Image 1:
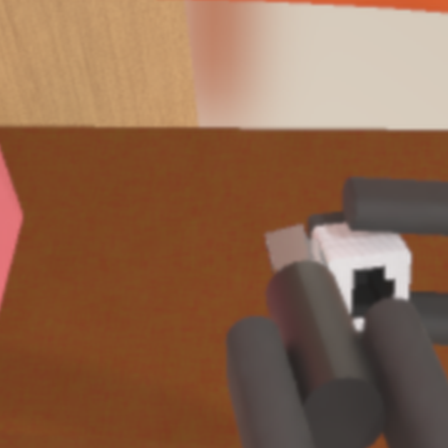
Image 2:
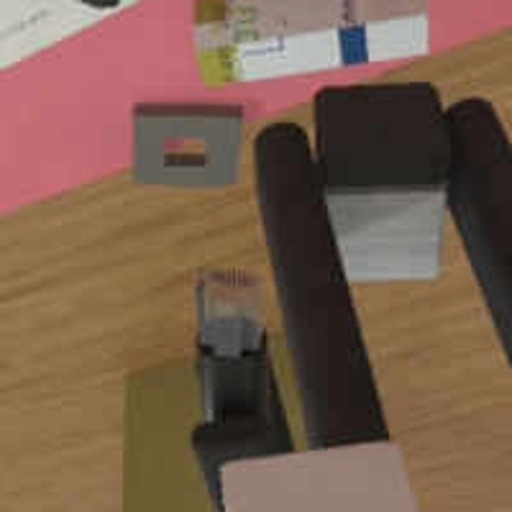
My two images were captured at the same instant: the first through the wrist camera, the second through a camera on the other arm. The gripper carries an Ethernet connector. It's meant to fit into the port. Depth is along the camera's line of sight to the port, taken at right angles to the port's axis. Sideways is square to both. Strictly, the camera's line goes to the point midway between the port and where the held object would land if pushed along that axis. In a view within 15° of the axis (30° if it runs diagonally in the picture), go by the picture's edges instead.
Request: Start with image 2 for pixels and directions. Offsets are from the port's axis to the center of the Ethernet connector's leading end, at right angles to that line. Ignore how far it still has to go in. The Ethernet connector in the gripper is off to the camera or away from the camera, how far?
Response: Away from the camera, 21.2 mm.
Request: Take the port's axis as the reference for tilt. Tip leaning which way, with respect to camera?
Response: Toward the camera.
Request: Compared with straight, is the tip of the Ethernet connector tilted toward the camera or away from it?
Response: The tip is tilted 2.0° toward the camera.
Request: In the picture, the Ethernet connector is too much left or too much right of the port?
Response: Too much left
